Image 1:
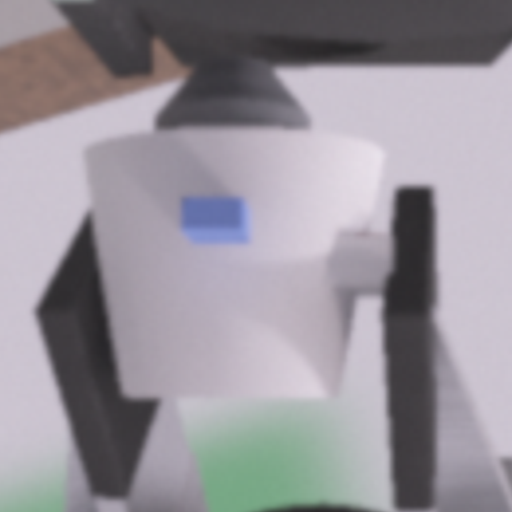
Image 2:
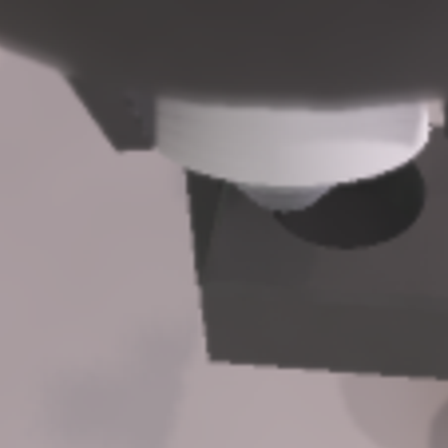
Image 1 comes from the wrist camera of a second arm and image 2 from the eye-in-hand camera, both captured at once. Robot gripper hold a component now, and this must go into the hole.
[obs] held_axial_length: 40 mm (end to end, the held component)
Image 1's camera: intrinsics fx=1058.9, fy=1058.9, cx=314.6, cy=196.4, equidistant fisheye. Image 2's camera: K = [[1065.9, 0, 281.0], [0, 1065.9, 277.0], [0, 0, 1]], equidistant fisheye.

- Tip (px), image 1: [233, 68]
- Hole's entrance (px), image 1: [295, 44]
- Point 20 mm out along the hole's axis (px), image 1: [296, 209]
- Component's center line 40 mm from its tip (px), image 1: [230, 396]
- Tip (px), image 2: [285, 189]
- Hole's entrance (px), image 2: [345, 189]
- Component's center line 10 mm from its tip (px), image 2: [284, 126]
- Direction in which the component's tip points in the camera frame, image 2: [0.01, 0.74, 0.67]
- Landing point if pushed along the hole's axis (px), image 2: [285, 201]
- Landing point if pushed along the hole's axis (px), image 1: [233, 49]

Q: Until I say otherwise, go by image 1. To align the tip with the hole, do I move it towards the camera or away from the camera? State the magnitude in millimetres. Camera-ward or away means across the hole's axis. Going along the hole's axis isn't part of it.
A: Towards, 3.6 mm

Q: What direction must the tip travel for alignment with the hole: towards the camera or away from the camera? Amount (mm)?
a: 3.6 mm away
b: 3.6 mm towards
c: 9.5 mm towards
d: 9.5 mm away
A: b

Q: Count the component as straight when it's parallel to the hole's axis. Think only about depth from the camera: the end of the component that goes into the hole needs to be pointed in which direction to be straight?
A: Toward the camera

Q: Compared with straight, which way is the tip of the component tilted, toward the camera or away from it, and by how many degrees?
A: Away from the camera, 8°
